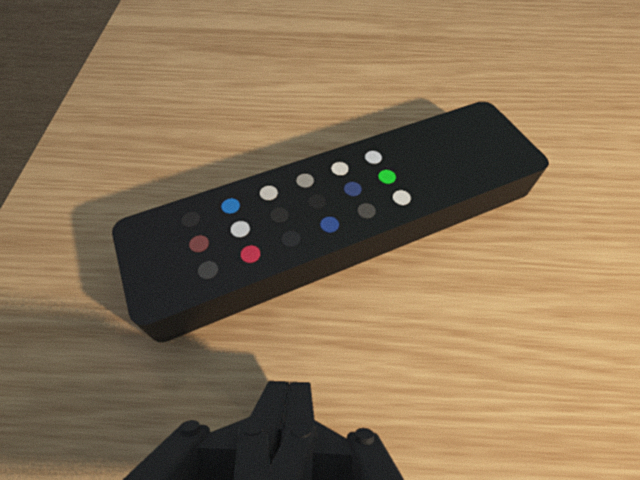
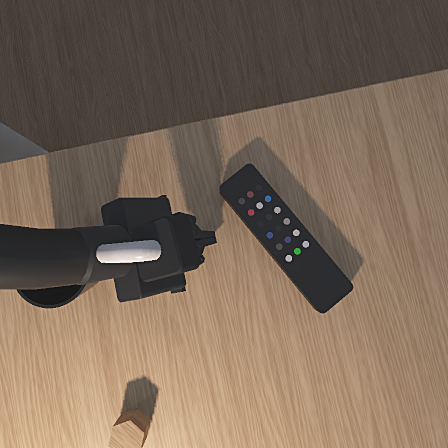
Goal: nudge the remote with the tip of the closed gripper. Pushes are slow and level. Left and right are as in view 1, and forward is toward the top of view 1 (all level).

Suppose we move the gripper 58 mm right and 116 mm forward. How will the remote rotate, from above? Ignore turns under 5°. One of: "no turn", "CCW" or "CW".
CCW

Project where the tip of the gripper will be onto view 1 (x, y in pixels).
(421, 149)

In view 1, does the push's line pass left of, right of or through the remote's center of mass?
Right of it

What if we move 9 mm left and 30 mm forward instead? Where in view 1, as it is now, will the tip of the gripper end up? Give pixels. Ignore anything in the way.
(268, 322)

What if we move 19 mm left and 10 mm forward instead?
(231, 381)

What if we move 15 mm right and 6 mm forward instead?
(334, 395)
